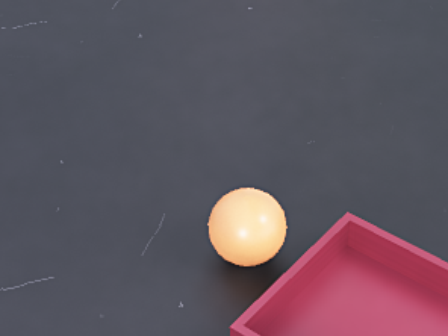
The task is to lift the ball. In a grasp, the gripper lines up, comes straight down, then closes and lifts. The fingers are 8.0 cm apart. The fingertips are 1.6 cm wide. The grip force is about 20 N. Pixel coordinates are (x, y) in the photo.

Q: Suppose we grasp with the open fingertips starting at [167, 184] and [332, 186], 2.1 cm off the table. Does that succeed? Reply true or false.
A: false
